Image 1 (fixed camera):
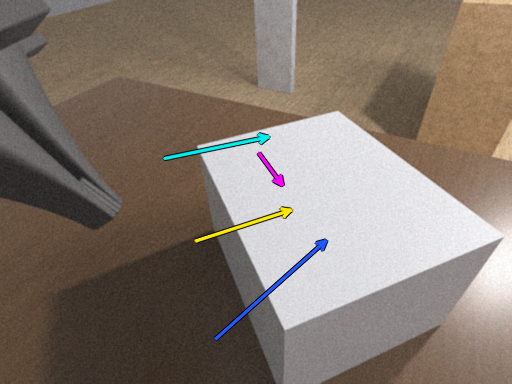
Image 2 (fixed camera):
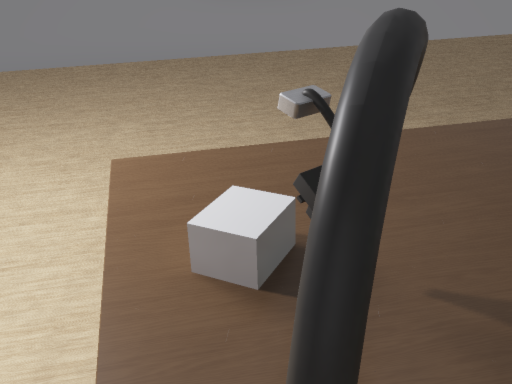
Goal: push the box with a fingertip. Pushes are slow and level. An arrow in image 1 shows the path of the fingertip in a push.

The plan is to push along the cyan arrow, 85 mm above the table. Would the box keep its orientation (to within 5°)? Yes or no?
No
